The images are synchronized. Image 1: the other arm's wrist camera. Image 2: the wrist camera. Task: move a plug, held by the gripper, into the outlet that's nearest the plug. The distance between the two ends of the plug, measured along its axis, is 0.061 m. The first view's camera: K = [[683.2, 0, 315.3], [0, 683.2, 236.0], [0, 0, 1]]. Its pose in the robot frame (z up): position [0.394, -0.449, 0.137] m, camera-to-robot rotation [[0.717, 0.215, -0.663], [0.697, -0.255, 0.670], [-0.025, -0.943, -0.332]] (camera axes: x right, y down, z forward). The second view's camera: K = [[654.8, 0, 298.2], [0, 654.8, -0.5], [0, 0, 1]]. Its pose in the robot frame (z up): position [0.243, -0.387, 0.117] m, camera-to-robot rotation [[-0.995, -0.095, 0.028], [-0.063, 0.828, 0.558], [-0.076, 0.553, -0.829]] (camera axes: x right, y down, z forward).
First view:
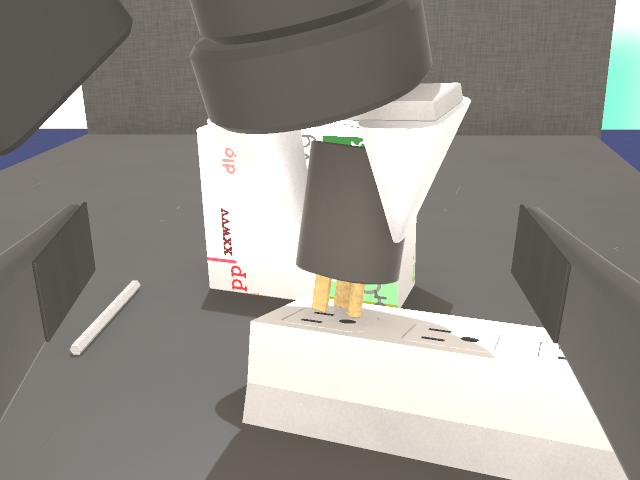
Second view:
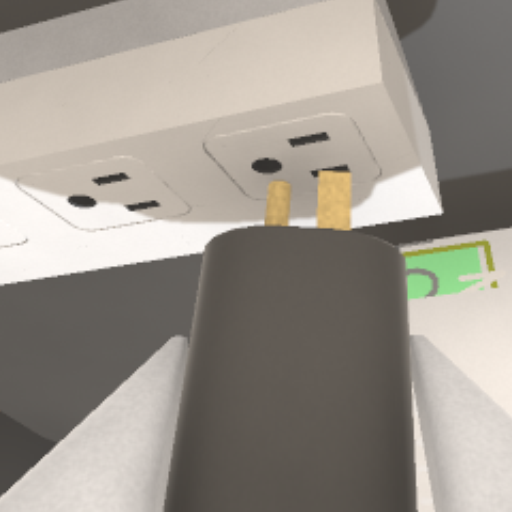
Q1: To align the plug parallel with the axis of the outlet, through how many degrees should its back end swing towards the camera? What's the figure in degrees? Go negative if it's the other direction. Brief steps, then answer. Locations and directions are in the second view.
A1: If it were straight, the plug would be seen about 63° from end-on
It's seen about 64° from end-on
Its back end leans 64 - 63 = 1° further from the camera, so its tip points nearer to the camera
Answer: +1
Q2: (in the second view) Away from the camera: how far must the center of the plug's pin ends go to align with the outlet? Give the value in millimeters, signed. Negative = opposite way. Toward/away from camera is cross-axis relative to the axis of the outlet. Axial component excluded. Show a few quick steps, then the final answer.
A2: The second view: tip at [308, 185], outlet at [294, 160]
The first view: tip at [341, 312], outlet at [331, 319]
Let g be the gap along the axis, d the offset away from the second view's camera, and s the offset to the right in the second view
s ≈ 2.7 mm
In the second view it looks 4.9 mm out along the axis: 0.87 g + 0.49 d - 0.01 s = 4.9
In the first view it looks 3.3 mm across the axis (right is positive): 0.62 d - 0.79 s = 3.3
Solving: g = 0.7 mm, d = 8.8 mm
Answer: -8.8
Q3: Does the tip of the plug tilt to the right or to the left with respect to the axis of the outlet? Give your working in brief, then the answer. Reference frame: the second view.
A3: Tip at [308, 185]
50 mm back along its center line: [291, 491]
If it were straight, that would be at [314, 490]
The difference has a component of 22.8 px to the left
At about 6.59 px/mm, that's 22.8 / 6.59 = 3.5 mm
Its back end leans asin(3.5 / 50) = 4° that way, so its tip points to the right
Answer: right
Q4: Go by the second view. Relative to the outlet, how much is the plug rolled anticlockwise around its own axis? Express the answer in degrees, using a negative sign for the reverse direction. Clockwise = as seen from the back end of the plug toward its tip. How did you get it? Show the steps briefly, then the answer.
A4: Across its tip, its midline runs from [268, 183] to [349, 187]
Matched to the outlet, that would run from [271, 189] to [347, 181]
So it's rolled about 20° clockwise
Answer: -20
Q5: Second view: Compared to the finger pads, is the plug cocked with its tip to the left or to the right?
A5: right
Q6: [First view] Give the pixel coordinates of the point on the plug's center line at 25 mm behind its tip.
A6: [350, 245]
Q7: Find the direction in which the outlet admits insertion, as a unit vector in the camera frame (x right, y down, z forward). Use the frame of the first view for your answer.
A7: [-0.06, 0.99, 0.11]
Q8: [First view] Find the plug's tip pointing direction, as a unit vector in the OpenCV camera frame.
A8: [-0.13, 0.98, 0.14]
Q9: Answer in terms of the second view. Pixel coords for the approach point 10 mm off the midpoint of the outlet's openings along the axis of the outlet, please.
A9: [295, 209]
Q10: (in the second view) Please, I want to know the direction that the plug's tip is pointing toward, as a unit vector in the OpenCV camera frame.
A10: [0.06, -0.74, 0.67]
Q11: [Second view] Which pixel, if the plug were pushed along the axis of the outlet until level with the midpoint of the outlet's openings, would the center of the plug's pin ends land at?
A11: [308, 182]
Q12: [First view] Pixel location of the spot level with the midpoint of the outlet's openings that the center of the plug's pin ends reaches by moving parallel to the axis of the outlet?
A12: [340, 314]
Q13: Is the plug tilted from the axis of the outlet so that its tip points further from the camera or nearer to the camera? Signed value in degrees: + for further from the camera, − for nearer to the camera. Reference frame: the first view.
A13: +1
